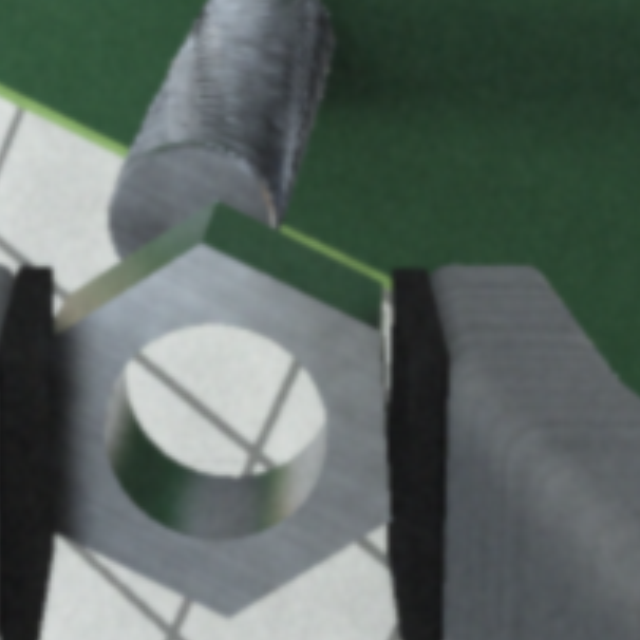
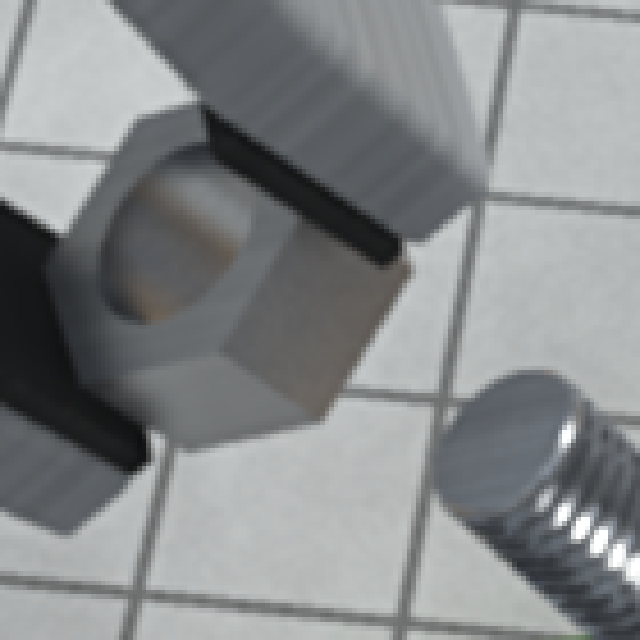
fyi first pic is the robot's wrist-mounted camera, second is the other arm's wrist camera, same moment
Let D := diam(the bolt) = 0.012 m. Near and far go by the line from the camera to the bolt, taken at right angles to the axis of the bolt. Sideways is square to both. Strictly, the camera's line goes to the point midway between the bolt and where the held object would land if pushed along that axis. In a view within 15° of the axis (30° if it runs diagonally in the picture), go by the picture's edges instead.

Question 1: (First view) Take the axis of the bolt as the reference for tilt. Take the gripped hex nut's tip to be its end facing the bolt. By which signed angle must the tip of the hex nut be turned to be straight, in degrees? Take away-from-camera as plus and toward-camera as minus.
-8°

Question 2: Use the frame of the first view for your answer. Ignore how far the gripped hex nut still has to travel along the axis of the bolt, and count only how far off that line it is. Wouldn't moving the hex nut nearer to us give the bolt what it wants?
Yes

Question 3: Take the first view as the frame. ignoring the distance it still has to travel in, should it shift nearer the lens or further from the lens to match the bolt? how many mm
nearer the lens, 1.3 mm

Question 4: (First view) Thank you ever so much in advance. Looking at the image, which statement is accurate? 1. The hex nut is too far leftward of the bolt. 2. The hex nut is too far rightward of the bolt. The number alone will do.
2

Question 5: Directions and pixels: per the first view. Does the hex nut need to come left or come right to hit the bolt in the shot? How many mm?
Left, 5.6 mm

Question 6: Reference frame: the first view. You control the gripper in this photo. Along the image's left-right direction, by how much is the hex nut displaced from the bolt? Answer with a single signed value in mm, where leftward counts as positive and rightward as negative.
-5.6 mm
